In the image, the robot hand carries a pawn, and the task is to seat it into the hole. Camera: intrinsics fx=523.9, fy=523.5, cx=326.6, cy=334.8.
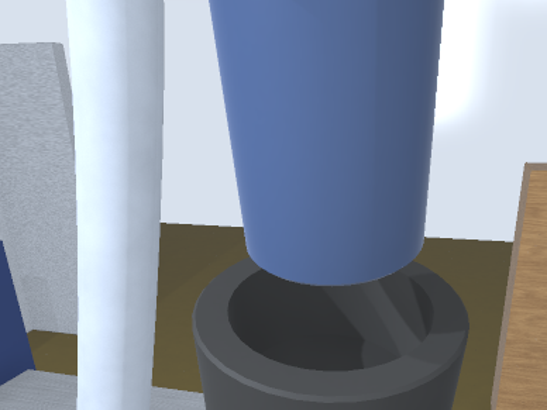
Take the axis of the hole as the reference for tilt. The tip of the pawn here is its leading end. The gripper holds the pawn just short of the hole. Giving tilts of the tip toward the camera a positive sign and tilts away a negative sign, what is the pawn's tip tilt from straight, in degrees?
-2°
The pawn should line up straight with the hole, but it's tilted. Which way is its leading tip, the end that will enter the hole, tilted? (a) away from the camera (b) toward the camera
a
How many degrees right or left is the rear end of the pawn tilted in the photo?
3° left.
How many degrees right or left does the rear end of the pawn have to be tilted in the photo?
3° right.
